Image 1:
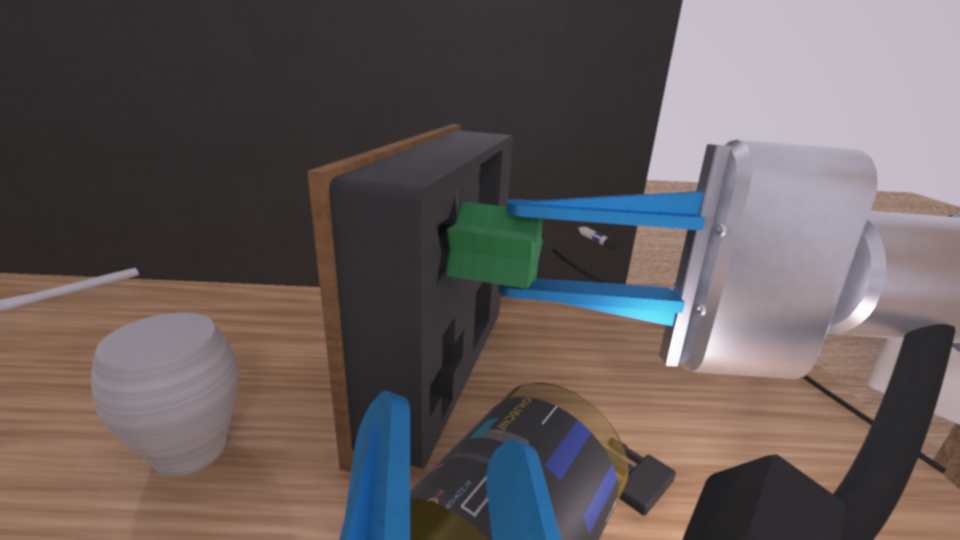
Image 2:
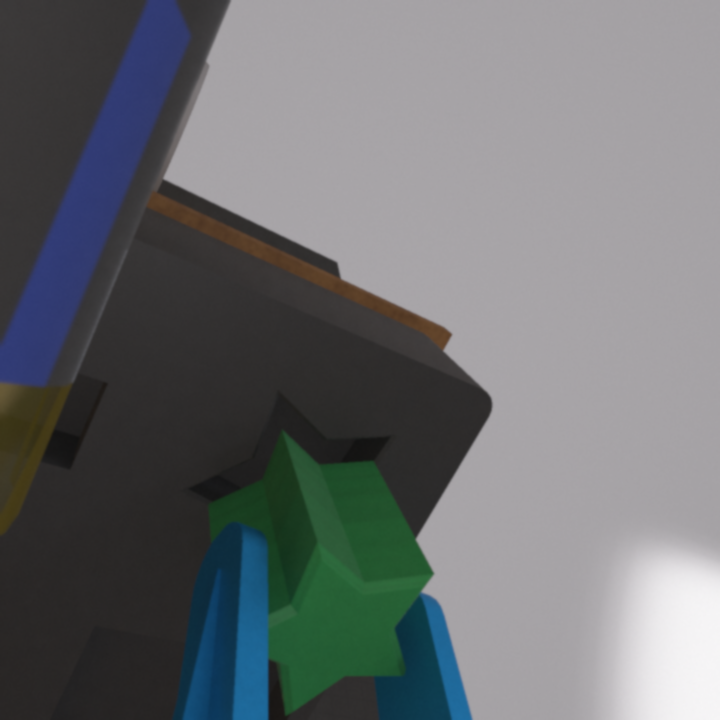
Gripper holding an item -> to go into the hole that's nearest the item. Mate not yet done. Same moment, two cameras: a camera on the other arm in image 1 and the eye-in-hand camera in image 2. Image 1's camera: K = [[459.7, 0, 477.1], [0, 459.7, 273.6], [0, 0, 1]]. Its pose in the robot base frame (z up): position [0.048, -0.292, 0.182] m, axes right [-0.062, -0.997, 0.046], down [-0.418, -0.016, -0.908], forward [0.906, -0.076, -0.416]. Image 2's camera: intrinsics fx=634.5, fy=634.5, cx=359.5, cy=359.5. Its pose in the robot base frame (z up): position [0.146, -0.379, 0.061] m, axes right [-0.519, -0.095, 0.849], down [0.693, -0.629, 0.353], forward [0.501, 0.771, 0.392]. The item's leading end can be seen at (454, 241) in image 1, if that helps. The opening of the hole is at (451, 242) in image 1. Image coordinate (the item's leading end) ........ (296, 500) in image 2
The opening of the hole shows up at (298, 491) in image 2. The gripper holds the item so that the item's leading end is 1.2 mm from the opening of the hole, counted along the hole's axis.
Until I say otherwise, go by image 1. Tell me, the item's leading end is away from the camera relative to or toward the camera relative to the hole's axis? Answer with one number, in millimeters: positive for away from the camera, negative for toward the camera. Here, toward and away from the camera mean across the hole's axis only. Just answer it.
1.4
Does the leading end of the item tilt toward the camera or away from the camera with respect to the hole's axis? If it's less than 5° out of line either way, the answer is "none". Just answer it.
none
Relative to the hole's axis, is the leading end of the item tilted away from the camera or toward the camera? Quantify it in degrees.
0°
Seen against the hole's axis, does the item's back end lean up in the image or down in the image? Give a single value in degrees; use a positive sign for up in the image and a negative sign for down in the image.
0
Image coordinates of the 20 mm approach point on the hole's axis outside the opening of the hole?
(495, 248)
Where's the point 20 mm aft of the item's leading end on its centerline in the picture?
(499, 247)
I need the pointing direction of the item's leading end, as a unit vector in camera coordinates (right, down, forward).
[-0.96, -0.15, 0.22]
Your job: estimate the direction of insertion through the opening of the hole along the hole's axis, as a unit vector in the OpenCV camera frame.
[-0.96, -0.15, 0.23]
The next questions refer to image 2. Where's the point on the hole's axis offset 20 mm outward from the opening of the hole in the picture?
(318, 554)
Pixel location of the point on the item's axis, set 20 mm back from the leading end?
(315, 565)
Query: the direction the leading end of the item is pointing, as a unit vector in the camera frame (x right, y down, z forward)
[-0.26, -0.37, 0.89]
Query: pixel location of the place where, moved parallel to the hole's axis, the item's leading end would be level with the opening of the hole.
(295, 497)
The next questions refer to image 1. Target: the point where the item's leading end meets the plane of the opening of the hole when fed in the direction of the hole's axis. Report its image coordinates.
(452, 240)
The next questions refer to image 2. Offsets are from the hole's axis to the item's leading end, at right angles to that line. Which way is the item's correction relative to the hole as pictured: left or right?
Right
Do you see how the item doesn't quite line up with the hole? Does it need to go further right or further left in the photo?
It needs to go further right.
